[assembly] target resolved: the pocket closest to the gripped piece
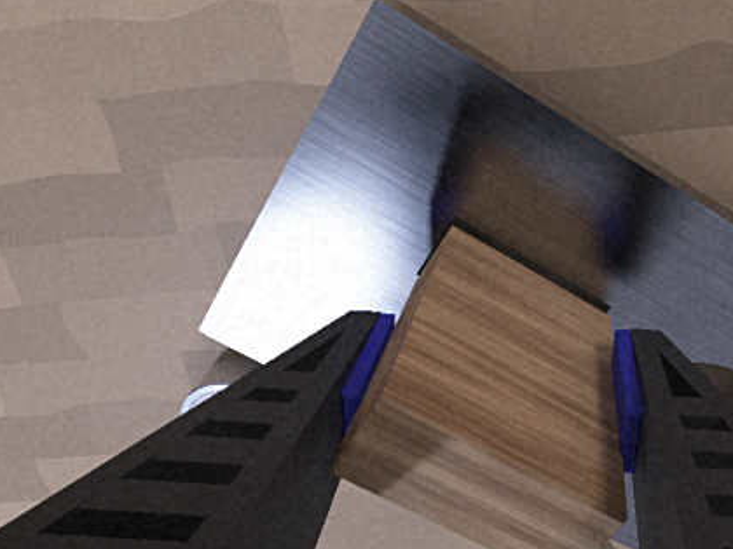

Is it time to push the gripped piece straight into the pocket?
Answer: Yes. It's lined up and straight, so slide it straight in.
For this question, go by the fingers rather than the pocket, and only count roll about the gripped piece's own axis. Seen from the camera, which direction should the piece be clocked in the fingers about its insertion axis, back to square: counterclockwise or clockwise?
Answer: counterclockwise
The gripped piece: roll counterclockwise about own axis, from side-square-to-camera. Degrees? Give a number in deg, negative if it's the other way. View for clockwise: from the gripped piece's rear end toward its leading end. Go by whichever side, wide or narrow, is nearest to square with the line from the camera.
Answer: -23.2
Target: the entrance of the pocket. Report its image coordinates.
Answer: x=514, y=290
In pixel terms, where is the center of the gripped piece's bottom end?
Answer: x=513, y=297
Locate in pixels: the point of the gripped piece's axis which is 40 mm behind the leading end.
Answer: x=481, y=488
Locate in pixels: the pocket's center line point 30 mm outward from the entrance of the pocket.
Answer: x=493, y=411
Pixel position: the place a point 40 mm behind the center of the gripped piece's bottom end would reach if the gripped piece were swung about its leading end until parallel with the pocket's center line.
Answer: x=480, y=487
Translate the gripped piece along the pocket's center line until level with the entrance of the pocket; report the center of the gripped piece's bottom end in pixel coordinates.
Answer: x=514, y=290
